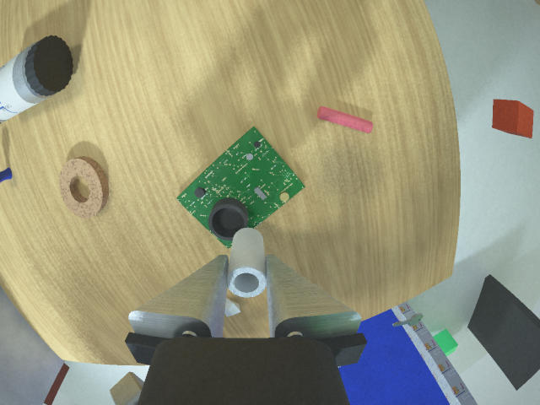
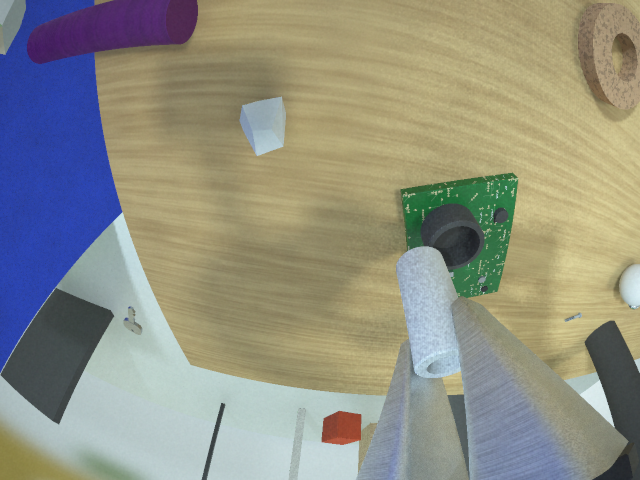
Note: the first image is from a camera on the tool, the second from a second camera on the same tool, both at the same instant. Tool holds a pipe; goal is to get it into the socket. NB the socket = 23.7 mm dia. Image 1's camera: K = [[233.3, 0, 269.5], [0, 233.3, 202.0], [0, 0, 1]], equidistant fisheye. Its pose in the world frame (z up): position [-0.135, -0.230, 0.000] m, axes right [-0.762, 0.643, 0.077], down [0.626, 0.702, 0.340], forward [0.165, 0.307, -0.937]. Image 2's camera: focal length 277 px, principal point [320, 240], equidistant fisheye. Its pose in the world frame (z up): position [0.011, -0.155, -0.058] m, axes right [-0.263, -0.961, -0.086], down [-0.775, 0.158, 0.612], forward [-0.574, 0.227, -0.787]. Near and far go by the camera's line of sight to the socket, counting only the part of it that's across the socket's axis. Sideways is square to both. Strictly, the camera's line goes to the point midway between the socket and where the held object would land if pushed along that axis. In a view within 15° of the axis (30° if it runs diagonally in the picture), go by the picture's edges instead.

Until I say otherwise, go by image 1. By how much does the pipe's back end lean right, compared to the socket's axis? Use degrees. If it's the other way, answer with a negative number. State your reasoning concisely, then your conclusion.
Tip at [248, 241]
30 mm back along its center line: [247, 263]
If it were straight, that would be at [247, 265]
The difference has a component of 0.8 px left
At about 1.63 px/mm, that's 0.8 / 1.63 = 0.5 mm
Its back end leans asin(0.5 / 30) = 1° that way, so its tip points right
Answer: -1
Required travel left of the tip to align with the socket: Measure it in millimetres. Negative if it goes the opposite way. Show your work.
Tip at [248, 241], socket at [227, 223]
Gap along the axis ≈ 4.9 mm
Pushed straight in, it lands at [248, 238]
Its miss has a component of 21.8 px right
Scale that way ≈ 1.36 px/mm
Offset = 21.8 / 1.36 = 16.0 mm
Answer: 16.0
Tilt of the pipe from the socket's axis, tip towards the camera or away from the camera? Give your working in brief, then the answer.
If it were straight, the pipe would be seen about 29° from end-on
It's seen about 28° from end-on
Its back end leans 29 - 28 = 1° towards the camera, so its tip points away from the camera
Answer: Away
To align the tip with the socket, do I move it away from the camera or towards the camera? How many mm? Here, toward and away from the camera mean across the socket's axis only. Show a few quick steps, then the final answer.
Image 1: tip at [248, 241], socket at [227, 223]
Image 2: tip at [419, 265], socket at [456, 247]
Let g be the gap along the axis, d the offset away from image 1's camera, and s the offset to the right in image 1
s ≈ 16.0 mm
In image 1 it looks 9.9 mm out along the axis: 0.43 g + 0.9 d - 0.1 s = 9.9
In image 2 it looks 0.3 mm out along the axis: 0.7 g - 0.67 d + 0.25 s = 0.3
Solving: g = 4.8 mm, d = 10.5 mm
Answer: Towards, 10.5 mm
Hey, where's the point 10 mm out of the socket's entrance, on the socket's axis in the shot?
[226, 229]
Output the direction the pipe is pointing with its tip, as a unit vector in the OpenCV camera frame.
[-0.06, -0.31, 0.95]
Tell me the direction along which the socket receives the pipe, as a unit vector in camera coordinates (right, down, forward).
[-0.08, -0.34, 0.94]
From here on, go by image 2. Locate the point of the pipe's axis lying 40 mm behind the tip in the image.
[440, 342]
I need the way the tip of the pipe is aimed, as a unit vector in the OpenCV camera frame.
[0.05, -0.62, 0.79]
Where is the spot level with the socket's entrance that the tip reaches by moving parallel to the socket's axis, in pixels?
[417, 258]
